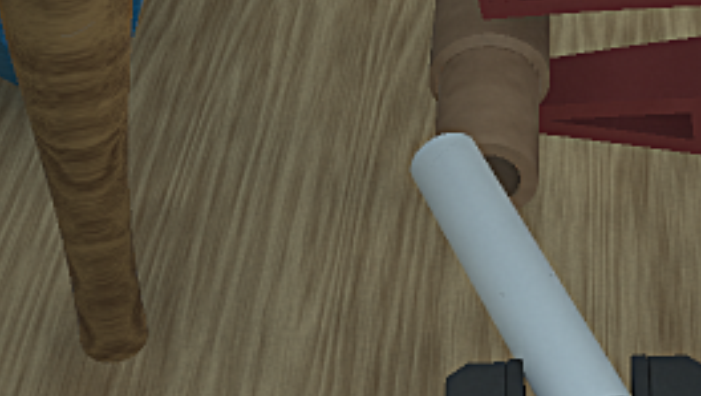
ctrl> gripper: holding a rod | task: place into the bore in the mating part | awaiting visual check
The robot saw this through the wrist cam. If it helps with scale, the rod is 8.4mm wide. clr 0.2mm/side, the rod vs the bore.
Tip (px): (443, 160)
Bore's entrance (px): (485, 181)
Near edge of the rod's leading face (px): (444, 133)
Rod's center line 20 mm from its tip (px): (511, 276)
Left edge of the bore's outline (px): (450, 180)
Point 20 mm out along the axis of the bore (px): (481, 305)
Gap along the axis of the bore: 4.7 mm
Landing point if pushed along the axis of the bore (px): (445, 132)

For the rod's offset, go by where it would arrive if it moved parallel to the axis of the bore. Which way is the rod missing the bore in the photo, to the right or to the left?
It's missing it to the left.

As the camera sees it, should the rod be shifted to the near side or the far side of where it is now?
the far side

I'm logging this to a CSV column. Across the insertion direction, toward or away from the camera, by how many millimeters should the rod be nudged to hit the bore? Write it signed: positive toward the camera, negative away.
-8.3

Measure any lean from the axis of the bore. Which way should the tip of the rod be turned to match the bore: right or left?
Right

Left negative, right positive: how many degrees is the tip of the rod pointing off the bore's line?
-24.2°
